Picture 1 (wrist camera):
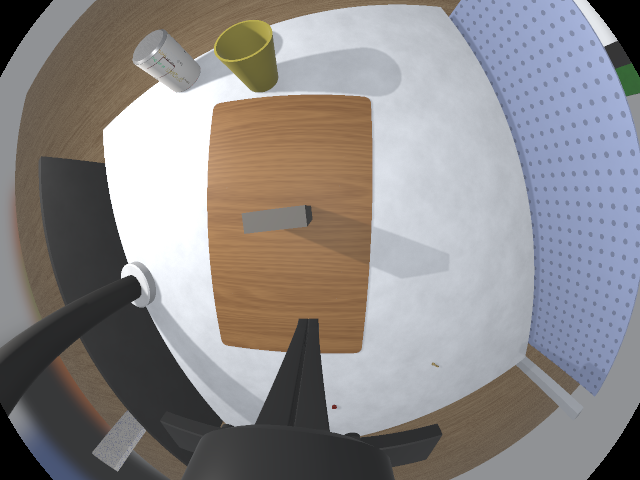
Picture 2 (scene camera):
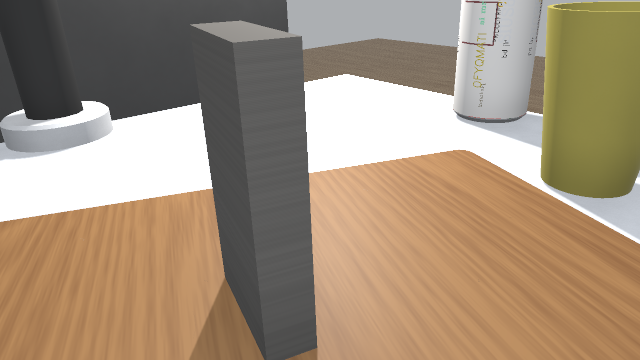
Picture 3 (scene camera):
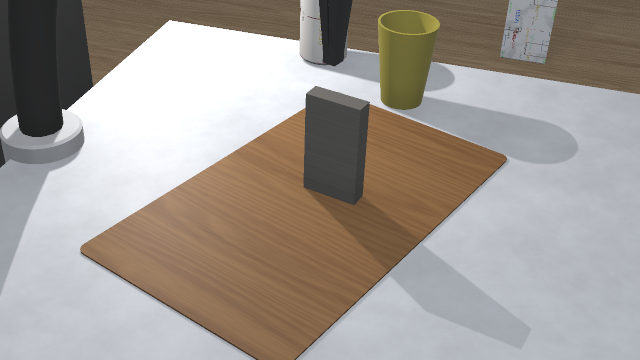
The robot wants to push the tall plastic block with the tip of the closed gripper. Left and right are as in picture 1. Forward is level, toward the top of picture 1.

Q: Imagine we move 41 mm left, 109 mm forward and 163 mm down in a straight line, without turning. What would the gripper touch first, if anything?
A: The tall plastic block
